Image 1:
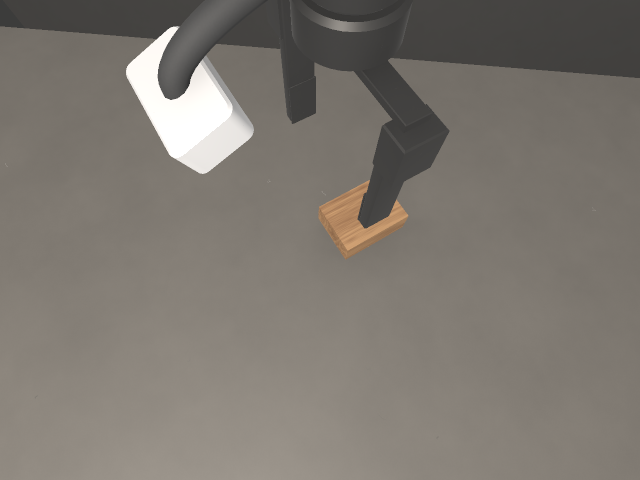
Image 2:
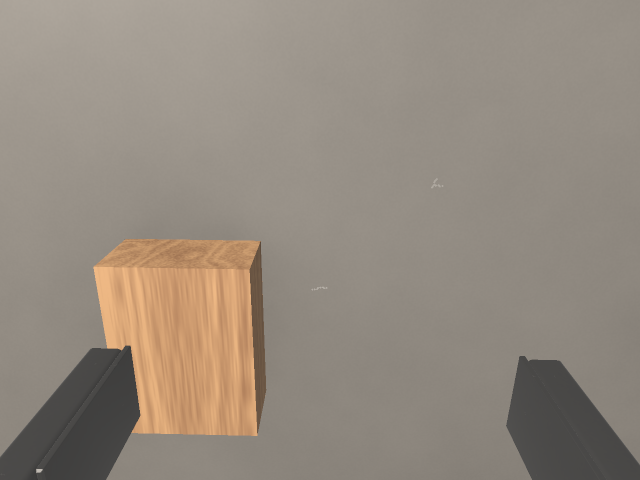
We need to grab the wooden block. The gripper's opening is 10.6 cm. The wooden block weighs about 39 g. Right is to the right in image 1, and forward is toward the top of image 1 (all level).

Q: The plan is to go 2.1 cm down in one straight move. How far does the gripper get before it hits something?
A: About 1.5 cm
